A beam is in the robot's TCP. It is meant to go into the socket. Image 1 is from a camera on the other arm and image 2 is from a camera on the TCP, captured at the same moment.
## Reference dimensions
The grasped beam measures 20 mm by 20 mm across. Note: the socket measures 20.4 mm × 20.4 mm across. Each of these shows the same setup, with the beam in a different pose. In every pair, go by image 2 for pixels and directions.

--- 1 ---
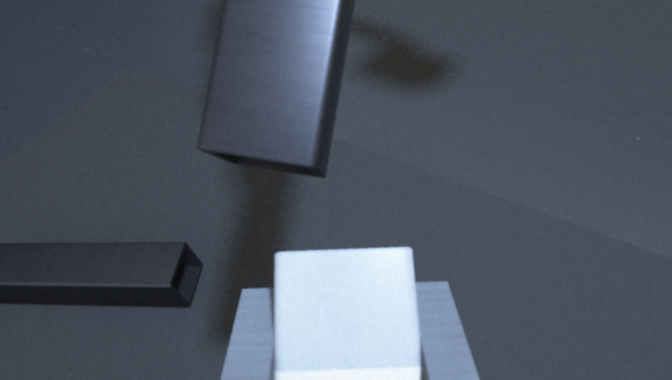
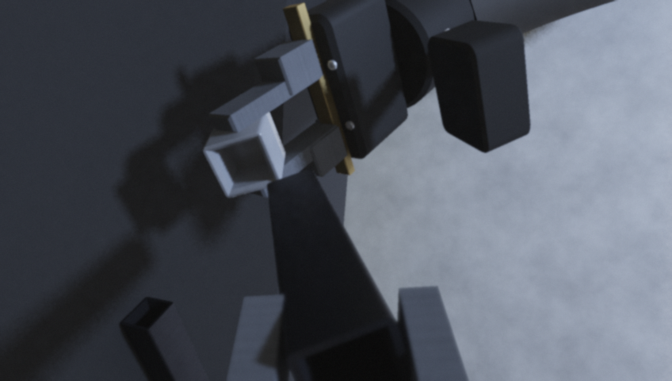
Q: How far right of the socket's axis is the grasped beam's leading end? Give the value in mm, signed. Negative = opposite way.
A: 24.7

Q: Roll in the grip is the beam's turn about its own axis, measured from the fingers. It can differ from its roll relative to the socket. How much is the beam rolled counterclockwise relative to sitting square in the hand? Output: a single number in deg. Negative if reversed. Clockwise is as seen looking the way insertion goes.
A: 13.8

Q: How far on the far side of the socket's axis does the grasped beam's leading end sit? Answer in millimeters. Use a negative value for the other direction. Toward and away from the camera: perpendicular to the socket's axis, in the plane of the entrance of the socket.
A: 0.7

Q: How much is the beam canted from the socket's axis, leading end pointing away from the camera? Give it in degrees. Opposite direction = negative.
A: 16.6

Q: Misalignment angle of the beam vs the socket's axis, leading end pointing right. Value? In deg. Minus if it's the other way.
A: -5.0
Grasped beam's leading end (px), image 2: (296, 197)
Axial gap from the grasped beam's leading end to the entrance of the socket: 14.7 mm

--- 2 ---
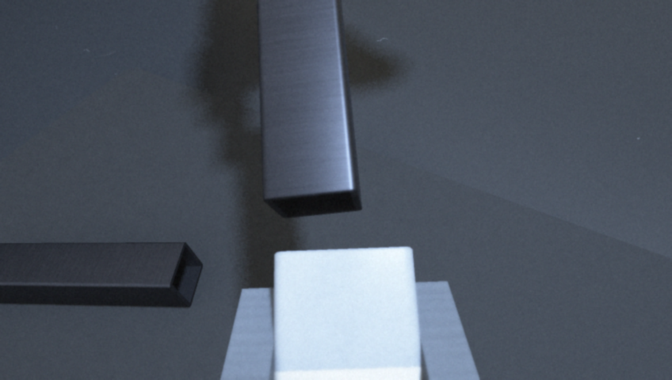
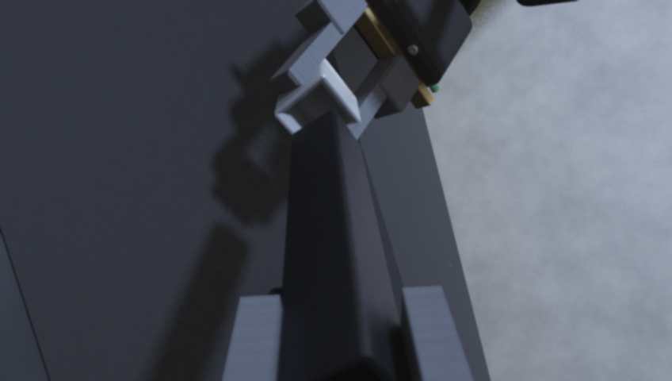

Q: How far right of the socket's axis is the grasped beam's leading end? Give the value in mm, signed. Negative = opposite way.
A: 3.5

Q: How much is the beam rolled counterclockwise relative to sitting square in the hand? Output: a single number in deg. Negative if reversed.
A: 29.9

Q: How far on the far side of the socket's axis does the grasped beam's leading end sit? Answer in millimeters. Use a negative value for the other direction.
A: 4.4

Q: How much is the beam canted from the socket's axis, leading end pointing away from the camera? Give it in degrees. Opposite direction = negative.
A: -2.0

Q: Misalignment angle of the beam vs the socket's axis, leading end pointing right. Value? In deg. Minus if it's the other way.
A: -1.6
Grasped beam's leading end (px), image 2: (326, 140)
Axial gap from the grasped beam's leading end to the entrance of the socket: 12.1 mm

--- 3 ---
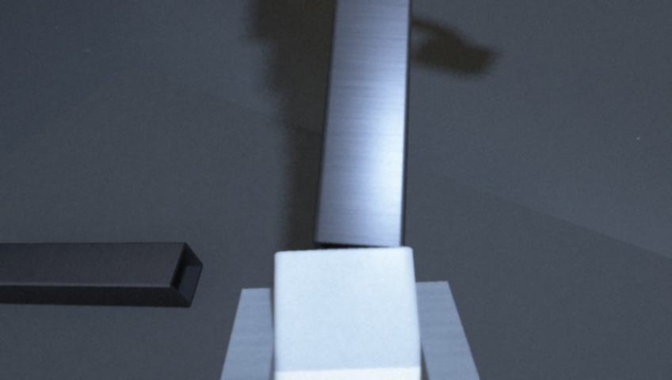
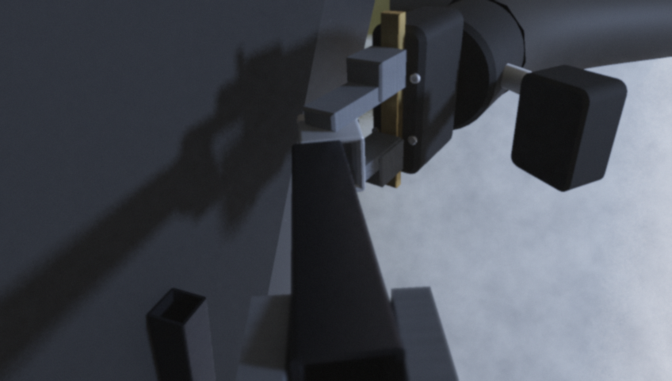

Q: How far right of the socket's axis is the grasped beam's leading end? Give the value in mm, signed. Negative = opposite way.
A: -5.7

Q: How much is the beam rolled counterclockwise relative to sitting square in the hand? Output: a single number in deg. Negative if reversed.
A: 0.4

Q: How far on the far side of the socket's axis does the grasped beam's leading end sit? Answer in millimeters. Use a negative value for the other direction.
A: -3.7

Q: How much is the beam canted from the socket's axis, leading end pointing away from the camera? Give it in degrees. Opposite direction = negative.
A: 6.4
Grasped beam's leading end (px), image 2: (318, 165)
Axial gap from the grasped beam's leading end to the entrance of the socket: 2.2 mm
